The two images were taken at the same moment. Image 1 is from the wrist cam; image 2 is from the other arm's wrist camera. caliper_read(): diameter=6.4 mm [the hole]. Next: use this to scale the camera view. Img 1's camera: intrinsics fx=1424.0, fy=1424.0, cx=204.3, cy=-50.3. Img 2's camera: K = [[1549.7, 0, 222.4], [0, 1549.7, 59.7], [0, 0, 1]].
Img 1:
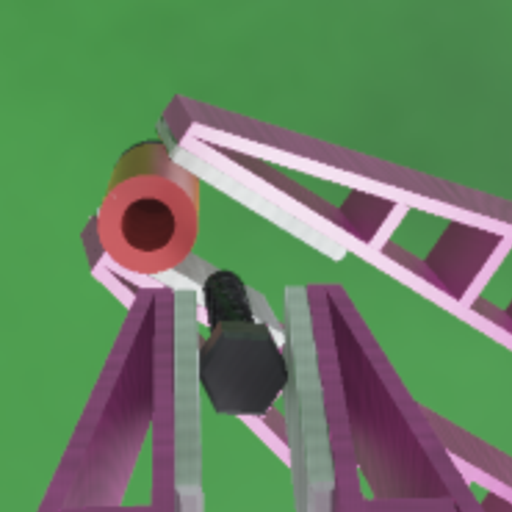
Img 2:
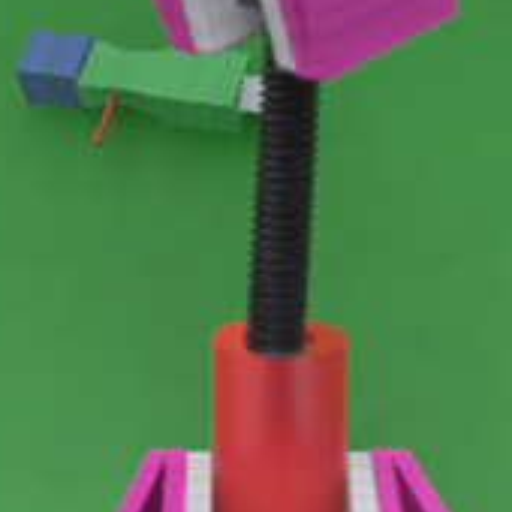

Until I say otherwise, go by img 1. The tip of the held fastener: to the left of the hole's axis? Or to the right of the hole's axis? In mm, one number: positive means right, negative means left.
9.2
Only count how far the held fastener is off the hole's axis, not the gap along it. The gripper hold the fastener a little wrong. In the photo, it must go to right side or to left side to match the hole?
Left side
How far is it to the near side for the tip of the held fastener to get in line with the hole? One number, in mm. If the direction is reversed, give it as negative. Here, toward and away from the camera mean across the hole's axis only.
6.5
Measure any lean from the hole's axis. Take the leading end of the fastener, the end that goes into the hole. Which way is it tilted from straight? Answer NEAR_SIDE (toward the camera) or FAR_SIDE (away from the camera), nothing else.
FAR_SIDE
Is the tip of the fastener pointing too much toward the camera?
No
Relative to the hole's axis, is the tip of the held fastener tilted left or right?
left
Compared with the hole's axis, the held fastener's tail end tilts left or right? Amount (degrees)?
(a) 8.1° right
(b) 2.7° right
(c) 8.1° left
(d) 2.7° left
b
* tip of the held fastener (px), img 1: (223, 290)
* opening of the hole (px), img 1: (147, 224)
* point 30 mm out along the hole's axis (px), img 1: (134, 301)
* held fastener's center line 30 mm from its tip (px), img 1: (242, 371)
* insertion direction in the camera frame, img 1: [0.00, -0.05, 1.00]
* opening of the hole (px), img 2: (279, 337)
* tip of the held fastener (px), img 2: (274, 349)
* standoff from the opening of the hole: 2.5 mm
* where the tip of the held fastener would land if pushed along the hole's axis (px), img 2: (274, 379)
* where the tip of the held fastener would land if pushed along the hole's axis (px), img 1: (223, 284)
